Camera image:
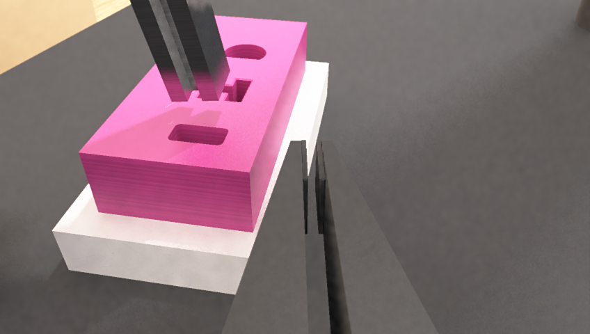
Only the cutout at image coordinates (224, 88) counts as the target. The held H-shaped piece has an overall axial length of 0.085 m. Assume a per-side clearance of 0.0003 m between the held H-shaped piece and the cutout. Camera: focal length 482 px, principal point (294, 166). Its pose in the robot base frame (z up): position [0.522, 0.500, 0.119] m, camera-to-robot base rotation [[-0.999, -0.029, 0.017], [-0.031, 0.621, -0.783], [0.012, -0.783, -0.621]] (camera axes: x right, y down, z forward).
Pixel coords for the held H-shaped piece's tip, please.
(201, 85)

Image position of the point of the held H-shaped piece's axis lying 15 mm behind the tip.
(186, 41)

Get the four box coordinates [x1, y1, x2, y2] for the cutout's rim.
[196, 76, 251, 101]

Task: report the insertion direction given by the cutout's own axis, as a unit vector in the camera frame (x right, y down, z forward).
[-0.01, 0.78, 0.62]

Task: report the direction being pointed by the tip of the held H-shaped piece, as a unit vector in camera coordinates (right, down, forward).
[0.14, 0.68, 0.71]

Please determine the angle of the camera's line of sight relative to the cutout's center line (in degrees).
61°

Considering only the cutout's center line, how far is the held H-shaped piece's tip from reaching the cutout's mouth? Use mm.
10.2 mm

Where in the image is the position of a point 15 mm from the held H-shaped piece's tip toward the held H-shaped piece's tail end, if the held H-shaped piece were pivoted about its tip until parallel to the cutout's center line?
(195, 36)

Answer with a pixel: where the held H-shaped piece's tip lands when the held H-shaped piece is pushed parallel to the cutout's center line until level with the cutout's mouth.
(205, 115)

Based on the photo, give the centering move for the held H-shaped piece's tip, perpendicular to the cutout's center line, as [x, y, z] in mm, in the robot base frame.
[-3.5, -17.1, 0.0]

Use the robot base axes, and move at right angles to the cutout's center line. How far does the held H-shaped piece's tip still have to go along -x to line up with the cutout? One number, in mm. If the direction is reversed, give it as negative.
+3.5

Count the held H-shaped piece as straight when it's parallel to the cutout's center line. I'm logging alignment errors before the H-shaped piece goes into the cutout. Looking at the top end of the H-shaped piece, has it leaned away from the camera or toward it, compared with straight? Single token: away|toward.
toward

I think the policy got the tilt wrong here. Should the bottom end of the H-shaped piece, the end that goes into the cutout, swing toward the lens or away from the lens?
toward

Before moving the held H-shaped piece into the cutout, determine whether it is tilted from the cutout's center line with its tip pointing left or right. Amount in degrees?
Right, 10°

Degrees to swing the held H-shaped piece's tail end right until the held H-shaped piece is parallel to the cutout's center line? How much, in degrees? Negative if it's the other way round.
+10

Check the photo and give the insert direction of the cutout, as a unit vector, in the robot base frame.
[0.00, 0.00, -1.00]

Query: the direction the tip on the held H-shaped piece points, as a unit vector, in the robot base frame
[-0.15, -0.14, -0.98]

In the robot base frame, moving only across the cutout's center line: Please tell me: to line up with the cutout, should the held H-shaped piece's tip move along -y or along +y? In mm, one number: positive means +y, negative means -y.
-17.1

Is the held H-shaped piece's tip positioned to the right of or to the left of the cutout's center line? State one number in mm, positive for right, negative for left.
-7.0

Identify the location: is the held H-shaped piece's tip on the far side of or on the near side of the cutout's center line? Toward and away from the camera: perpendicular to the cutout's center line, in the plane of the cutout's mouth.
Near side
